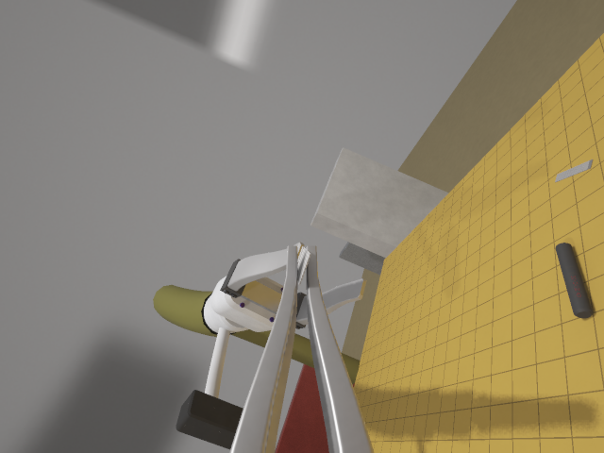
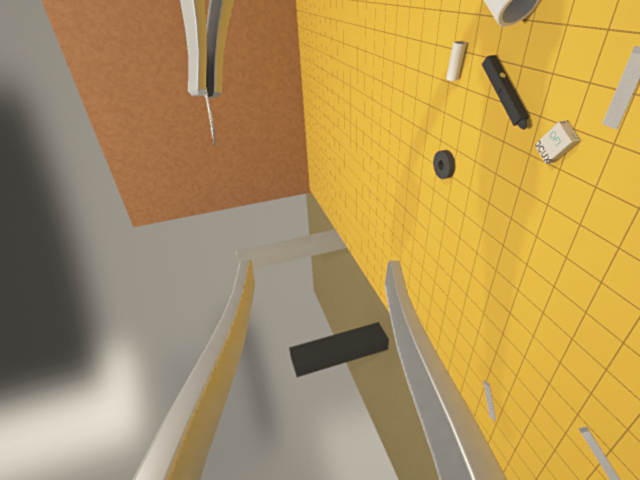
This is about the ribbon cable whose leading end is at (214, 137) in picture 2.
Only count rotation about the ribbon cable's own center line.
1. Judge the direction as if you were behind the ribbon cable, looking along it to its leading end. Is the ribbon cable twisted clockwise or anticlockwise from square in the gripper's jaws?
clockwise
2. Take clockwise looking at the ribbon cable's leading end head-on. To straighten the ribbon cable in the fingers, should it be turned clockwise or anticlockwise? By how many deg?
20 degrees clockwise
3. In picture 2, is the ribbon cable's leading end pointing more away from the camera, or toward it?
toward
